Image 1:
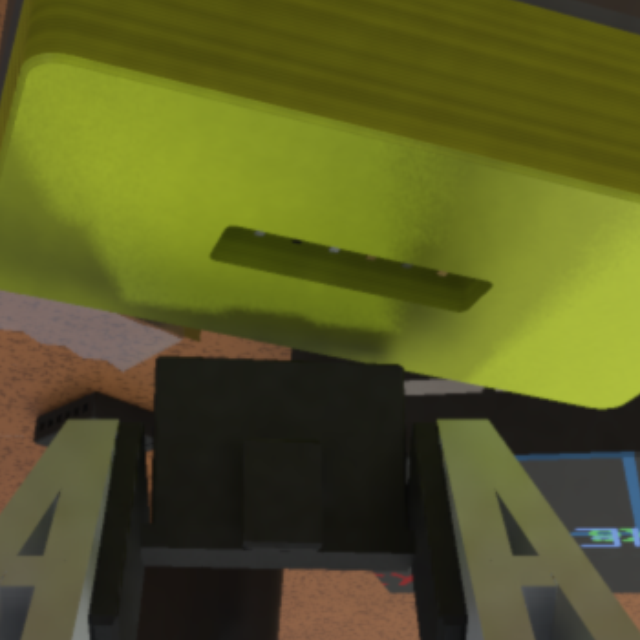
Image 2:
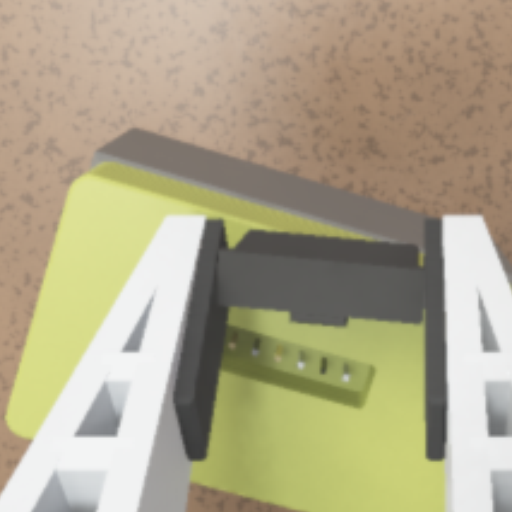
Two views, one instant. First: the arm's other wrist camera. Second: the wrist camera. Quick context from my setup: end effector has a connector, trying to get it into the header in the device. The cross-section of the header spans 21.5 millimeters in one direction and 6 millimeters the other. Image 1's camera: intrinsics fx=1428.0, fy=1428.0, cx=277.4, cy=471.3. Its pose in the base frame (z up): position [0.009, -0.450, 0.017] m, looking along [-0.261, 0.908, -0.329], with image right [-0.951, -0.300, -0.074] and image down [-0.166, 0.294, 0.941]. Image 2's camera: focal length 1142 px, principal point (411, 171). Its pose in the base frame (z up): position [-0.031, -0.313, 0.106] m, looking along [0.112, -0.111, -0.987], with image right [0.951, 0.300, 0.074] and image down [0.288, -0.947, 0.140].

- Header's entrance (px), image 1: (351, 271)
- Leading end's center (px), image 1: (278, 370)
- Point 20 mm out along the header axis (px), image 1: (336, 519)
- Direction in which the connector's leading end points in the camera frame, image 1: [0.00, -0.95, 0.30]
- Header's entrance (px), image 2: (289, 365)
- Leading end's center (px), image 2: (331, 258)
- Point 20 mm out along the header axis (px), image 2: (283, 422)
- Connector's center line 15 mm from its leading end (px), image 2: (322, 284)
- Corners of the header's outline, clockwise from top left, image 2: (212, 319), (377, 366), (363, 410), (199, 364)
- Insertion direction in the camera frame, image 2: [-0.07, -0.14, 0.99]
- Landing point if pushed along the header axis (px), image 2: (331, 253)
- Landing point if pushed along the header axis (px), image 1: (280, 343)

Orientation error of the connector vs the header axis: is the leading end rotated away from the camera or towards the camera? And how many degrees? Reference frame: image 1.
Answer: Towards, 1 deg

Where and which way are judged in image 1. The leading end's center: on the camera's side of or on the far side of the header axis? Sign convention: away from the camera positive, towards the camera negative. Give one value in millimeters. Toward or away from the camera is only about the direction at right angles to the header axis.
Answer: 14.3

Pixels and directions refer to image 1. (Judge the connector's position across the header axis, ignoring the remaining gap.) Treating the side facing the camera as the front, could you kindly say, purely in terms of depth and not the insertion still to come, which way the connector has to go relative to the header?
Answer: Toward the front

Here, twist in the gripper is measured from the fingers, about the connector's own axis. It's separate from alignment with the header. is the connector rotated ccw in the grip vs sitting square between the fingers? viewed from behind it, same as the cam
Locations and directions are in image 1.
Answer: no

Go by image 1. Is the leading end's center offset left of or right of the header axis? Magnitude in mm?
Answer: Left, 5.4 mm

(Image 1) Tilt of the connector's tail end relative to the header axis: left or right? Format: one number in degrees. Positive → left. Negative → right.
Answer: -4

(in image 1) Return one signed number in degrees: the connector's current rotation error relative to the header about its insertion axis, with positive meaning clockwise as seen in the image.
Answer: -12

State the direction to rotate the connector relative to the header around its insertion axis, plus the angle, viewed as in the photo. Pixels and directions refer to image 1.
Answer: clockwise, 12°
